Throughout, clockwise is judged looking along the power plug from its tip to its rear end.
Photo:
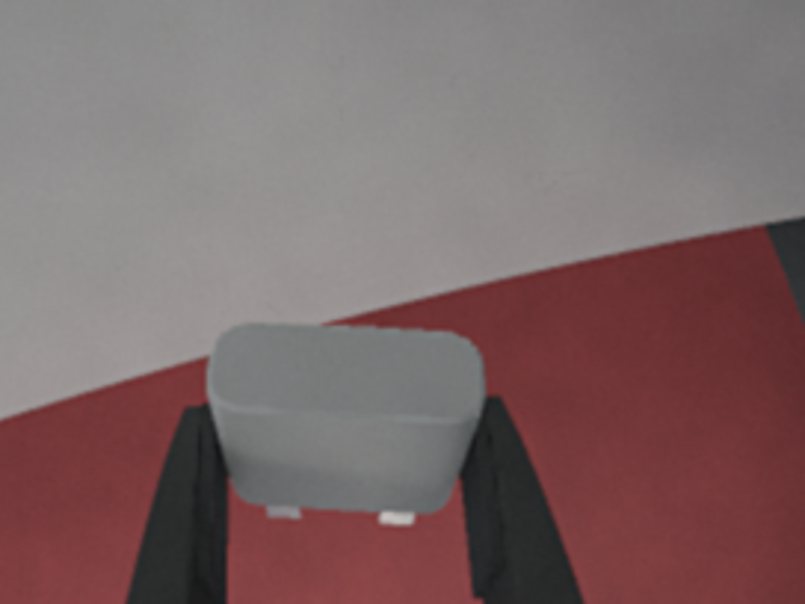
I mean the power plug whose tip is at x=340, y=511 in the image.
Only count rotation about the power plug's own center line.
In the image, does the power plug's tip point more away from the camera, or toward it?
Away
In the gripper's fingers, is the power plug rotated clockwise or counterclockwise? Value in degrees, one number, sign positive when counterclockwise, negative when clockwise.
6
